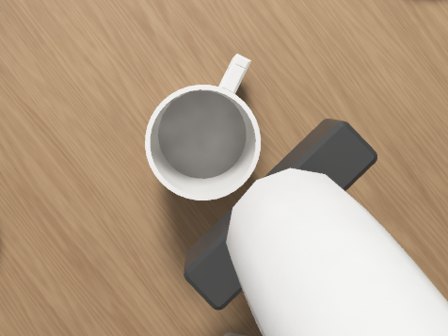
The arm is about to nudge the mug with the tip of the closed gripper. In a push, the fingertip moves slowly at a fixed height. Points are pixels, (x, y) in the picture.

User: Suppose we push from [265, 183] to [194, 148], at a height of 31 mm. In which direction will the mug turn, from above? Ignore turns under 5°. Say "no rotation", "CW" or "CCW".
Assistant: CW

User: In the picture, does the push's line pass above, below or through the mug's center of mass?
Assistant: Below it
